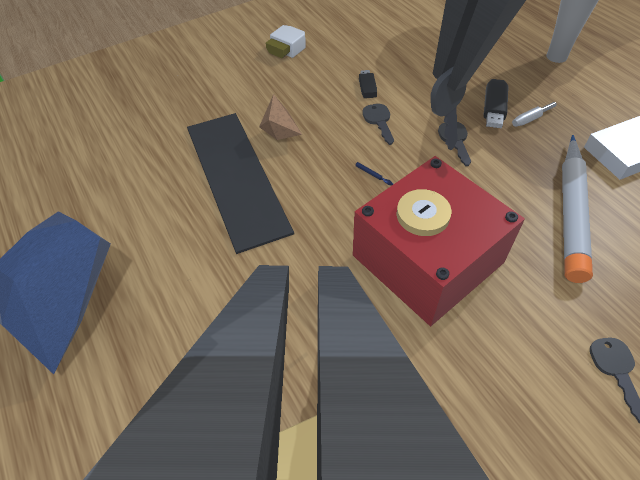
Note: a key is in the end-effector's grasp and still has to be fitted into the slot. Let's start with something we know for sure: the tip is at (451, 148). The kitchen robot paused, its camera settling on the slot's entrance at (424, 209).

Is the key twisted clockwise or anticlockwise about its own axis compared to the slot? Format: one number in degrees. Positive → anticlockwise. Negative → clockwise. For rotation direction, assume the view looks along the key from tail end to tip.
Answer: 0
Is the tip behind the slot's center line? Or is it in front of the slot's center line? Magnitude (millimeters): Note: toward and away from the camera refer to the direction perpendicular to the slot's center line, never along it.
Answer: behind, 13 mm
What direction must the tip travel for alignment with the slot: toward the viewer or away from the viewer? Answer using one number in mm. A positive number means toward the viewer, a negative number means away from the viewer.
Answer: +13
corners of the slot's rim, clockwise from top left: (417, 211), (427, 204), (430, 206), (420, 214)
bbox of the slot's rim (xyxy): [417, 204, 430, 214]
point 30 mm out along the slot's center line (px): (432, 172)
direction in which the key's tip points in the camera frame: [0.23, 0.58, 0.78]
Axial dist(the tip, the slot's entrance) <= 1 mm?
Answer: no
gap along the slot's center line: 37 mm
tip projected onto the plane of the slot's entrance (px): (439, 194)
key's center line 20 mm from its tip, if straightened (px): (458, 118)
